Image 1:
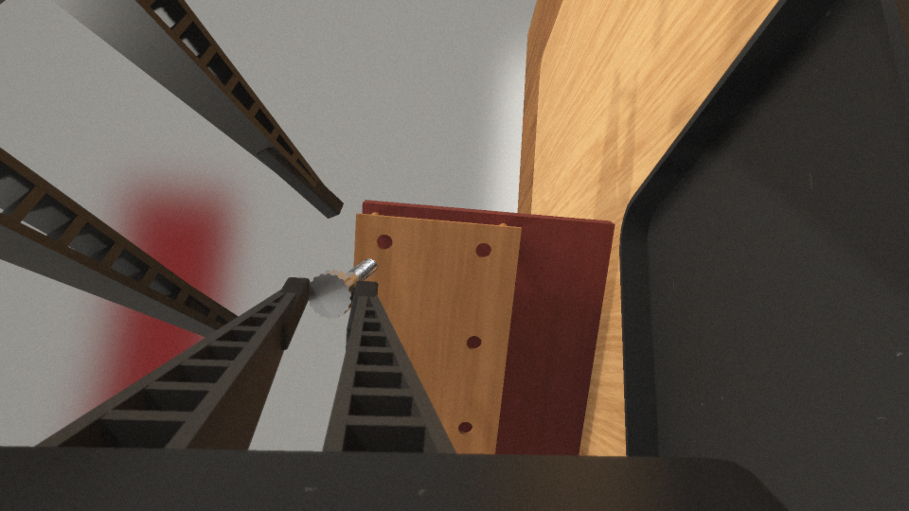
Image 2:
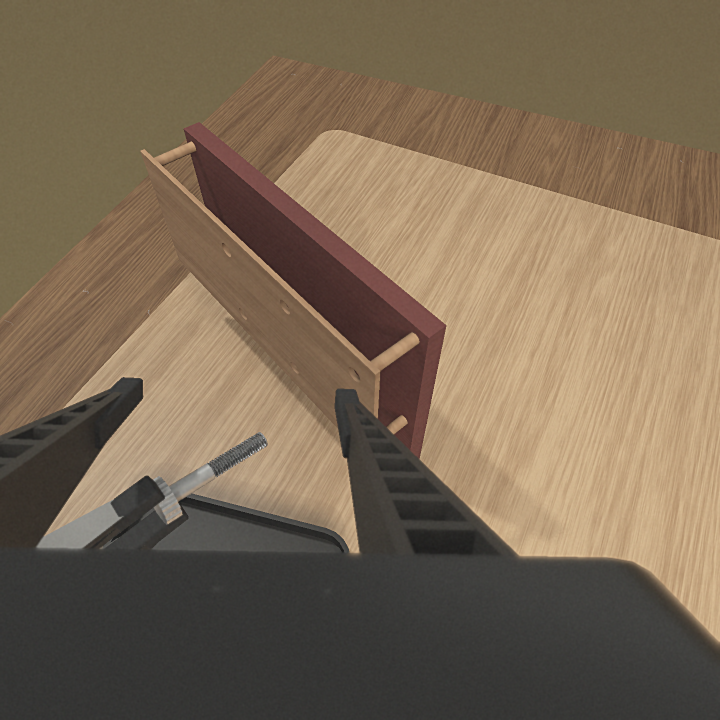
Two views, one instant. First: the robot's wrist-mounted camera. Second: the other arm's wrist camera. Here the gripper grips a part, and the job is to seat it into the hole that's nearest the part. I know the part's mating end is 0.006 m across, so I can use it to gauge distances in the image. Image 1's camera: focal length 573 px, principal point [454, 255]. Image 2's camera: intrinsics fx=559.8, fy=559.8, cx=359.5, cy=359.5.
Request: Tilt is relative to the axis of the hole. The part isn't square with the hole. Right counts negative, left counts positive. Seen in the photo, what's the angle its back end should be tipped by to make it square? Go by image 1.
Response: -10°
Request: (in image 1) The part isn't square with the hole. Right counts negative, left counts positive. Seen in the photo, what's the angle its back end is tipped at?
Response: 10°
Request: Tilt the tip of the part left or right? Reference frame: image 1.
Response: Left
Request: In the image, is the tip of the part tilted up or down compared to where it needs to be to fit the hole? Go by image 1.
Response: down
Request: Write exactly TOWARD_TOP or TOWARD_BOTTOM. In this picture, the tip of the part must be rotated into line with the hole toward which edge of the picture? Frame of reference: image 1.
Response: TOWARD_TOP
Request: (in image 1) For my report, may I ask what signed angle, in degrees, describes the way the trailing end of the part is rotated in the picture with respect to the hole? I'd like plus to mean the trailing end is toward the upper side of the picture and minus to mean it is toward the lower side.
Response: +2°
